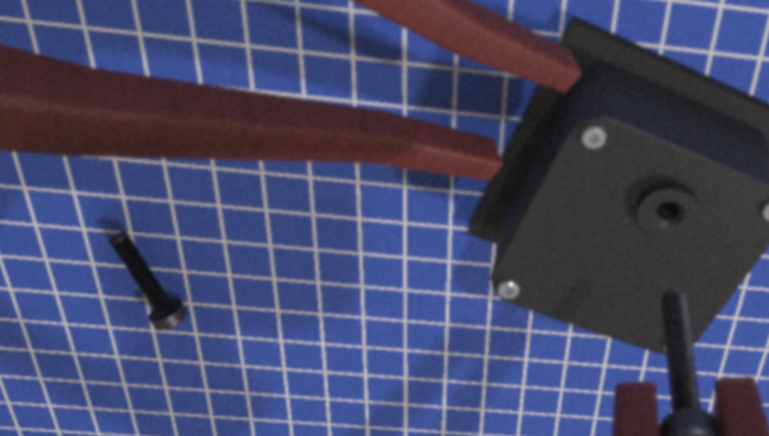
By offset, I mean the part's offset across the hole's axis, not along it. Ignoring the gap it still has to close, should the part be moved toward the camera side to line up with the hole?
No

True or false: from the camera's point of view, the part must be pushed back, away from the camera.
True

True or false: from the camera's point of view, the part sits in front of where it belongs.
True

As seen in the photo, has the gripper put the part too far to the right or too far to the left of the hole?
It has put it too far to the left.

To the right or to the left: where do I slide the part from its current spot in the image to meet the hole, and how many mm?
To the right, 1 mm

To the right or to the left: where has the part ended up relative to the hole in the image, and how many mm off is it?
To the left, 1 mm
